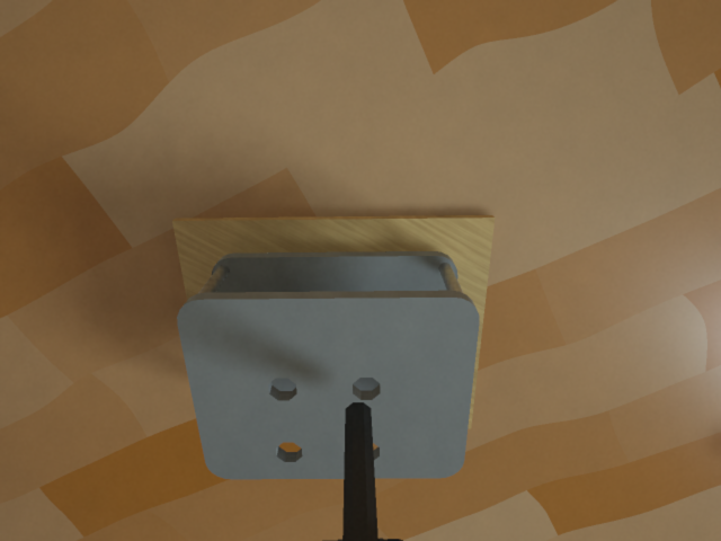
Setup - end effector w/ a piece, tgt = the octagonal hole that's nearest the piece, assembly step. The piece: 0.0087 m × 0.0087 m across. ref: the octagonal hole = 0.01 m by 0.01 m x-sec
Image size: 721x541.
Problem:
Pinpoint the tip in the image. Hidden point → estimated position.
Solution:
(358, 411)

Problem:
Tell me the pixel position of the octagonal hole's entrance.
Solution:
(366, 388)

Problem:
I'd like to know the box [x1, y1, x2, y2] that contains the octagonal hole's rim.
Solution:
[352, 377, 380, 399]

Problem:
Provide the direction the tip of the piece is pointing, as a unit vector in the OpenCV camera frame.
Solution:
[-0.02, -0.41, 0.91]

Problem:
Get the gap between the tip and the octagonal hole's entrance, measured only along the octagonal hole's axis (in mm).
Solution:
9.8

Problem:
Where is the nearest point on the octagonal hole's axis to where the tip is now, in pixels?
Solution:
(366, 407)

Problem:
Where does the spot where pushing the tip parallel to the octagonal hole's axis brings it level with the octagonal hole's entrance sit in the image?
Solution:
(358, 392)

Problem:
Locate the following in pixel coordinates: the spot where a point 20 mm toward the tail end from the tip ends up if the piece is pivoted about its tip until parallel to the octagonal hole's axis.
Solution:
(357, 457)

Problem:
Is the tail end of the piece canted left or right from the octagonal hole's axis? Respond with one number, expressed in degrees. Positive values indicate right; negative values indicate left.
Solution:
+1

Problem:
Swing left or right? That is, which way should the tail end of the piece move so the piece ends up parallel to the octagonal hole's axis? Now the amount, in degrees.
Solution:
1 deg left

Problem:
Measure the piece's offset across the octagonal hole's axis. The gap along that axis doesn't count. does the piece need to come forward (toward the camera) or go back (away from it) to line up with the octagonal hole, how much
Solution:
forward, 1.8 mm

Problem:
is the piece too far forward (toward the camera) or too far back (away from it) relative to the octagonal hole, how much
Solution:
too far back, 1.8 mm

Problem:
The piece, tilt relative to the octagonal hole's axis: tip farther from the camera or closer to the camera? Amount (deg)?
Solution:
1 deg closer

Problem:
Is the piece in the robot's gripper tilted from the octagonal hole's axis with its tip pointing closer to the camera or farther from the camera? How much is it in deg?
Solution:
1 deg closer
